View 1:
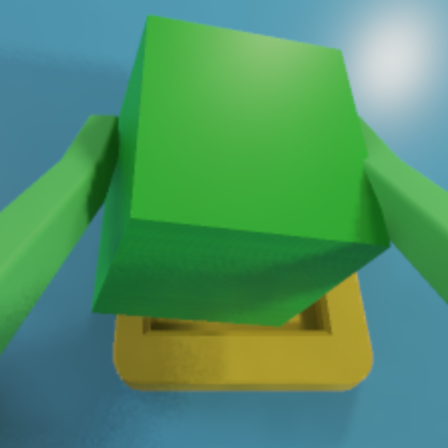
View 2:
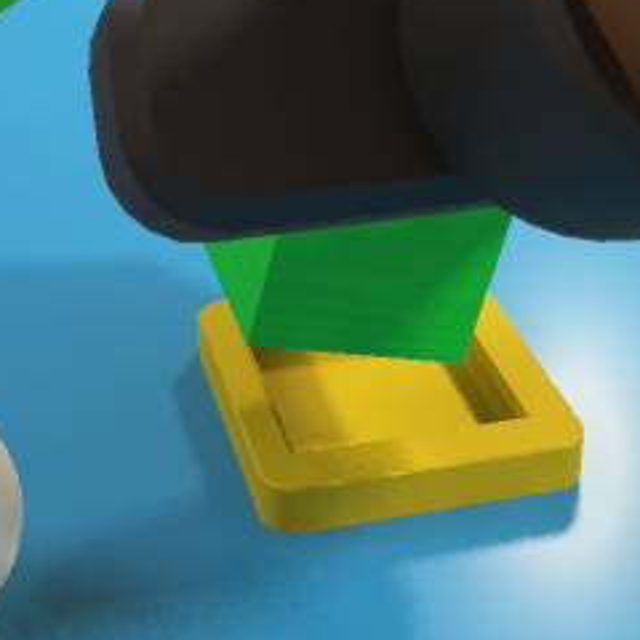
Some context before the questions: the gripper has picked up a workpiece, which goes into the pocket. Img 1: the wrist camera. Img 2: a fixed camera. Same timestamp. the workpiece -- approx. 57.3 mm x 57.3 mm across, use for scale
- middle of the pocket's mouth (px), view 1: (232, 240)
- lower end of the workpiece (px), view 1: (189, 225)
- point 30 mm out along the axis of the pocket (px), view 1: (237, 206)
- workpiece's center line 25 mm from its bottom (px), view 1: (210, 191)
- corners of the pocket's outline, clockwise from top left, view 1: (156, 168), (301, 168), (325, 329), (148, 329)
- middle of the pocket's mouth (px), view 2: (374, 365)
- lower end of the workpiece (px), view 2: (325, 295)
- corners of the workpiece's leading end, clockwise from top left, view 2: (197, 231), (391, 252), (463, 364), (246, 345)
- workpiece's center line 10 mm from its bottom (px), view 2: (335, 261)
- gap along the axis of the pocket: 28 mm
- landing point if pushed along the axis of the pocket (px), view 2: (323, 386)
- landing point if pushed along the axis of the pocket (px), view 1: (190, 256)

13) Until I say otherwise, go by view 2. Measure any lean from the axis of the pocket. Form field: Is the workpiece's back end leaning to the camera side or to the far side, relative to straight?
The back end leans 5° to the far side.

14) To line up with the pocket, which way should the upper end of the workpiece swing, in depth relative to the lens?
Toward the lens

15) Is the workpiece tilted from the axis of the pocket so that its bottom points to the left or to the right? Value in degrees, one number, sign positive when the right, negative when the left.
-14

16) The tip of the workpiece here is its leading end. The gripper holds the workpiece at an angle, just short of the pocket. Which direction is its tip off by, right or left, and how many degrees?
Left, 14 degrees

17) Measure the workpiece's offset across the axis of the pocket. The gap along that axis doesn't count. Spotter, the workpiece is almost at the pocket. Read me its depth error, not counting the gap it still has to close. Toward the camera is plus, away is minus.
+10 mm

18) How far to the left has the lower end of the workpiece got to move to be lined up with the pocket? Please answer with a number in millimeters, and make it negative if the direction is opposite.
-14

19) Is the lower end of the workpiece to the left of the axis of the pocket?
yes
